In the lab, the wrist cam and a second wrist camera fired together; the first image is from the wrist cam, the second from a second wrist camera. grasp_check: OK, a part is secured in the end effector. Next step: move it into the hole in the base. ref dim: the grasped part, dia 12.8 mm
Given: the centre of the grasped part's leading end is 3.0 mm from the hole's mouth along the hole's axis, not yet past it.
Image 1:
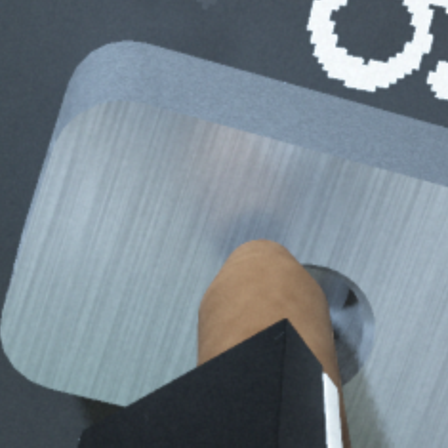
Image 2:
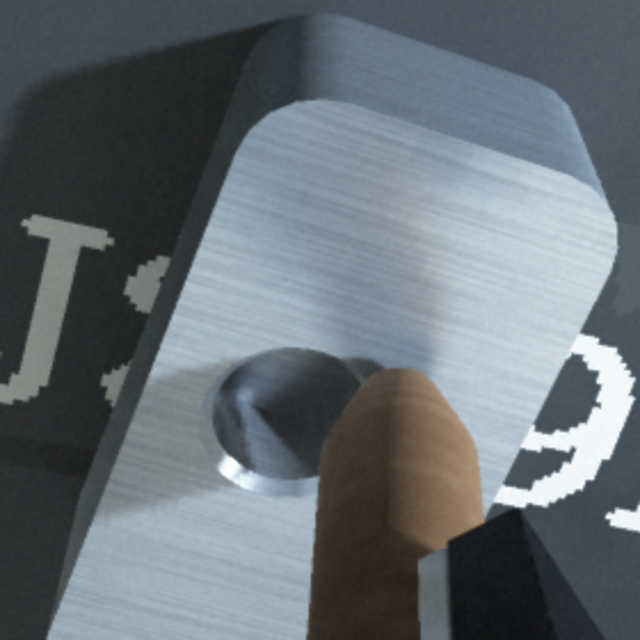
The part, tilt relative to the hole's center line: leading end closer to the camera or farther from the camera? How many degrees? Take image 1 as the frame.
closer, 3°
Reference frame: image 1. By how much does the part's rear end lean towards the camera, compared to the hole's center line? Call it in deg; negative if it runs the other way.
-3
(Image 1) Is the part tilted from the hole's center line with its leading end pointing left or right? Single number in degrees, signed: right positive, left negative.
3
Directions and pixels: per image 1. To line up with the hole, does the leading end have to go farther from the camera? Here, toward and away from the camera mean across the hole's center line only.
yes
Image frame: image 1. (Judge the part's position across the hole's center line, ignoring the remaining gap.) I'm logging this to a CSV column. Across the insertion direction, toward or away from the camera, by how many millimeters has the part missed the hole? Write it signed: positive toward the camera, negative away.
9.7
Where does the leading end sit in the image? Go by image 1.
(260, 272)
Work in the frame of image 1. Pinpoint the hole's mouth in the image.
(300, 333)
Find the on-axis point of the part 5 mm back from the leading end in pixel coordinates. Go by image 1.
(262, 301)
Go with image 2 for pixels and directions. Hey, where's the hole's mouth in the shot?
(290, 424)
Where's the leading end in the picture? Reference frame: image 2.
(398, 405)
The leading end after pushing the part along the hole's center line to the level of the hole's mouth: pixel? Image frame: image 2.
(396, 383)
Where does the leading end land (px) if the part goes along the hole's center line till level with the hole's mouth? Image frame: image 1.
(258, 257)
